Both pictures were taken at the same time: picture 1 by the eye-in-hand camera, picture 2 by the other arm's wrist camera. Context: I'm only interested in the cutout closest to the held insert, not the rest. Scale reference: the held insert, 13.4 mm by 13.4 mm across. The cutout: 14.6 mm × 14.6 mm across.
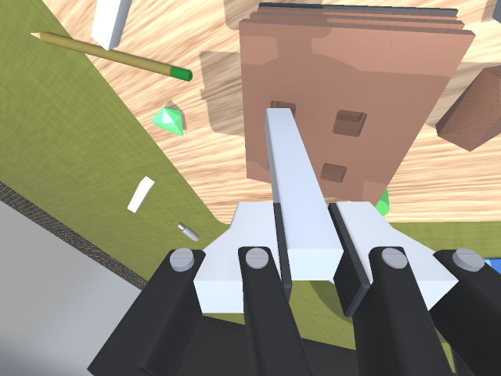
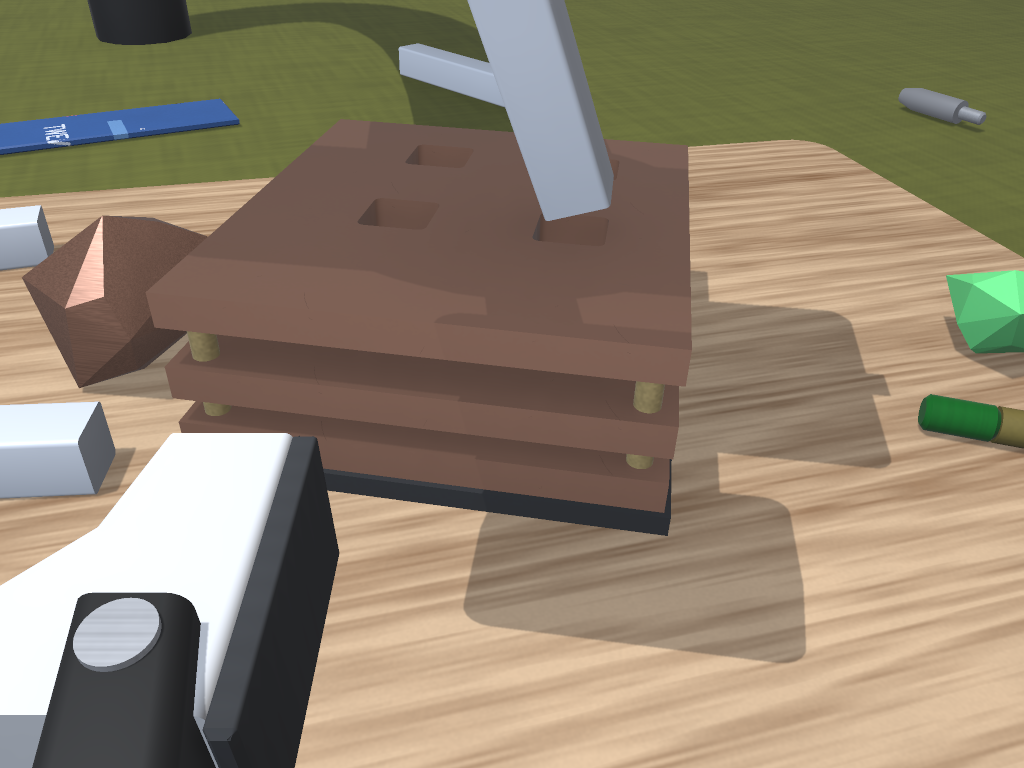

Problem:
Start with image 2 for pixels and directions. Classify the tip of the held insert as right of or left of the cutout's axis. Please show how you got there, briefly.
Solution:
Tip at [579, 197], cutout at [571, 228]
Gap along the axis ≈ 6.9 mm
Pushed straight in, it lands at [577, 228]
Its miss has a component of 5.9 px right
Scale that way ≈ 4.88 px/mm
Offset = 5.9 / 4.88 = 1.2 mm
Final answer: Right
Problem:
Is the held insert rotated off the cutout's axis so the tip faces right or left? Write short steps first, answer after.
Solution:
Tip at [579, 197]
30 mm back along its center line: [534, 52]
If it were straight, that would be at [591, 38]
The difference has a component of 55.7 px left
At about 5.57 px/mm, that's 55.7 / 5.57 = 10.0 mm
Its tail end leans asin(10.0 / 30) = 19° that way, so its tip points right
Final answer: Right
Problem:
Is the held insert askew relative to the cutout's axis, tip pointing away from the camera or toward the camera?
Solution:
Away
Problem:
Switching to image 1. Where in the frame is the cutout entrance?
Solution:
[282, 113]
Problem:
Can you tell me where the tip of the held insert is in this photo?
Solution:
[277, 120]
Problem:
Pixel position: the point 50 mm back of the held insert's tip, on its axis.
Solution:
[288, 170]
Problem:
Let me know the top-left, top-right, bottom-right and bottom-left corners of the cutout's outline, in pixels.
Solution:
[270, 100], [296, 103], [293, 127], [269, 123]
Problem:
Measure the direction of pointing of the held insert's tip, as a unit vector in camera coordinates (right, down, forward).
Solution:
[0.00, -0.62, 0.79]
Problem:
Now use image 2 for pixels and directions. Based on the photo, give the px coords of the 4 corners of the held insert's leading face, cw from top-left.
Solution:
[551, 187], [614, 172], [610, 207], [544, 221]
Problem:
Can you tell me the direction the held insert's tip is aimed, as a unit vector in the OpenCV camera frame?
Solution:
[0.32, 0.72, 0.61]
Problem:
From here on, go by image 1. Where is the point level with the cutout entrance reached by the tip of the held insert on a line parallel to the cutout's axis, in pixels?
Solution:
[280, 113]
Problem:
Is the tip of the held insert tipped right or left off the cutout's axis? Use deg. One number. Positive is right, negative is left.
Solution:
-15
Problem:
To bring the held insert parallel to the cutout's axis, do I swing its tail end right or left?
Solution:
Left
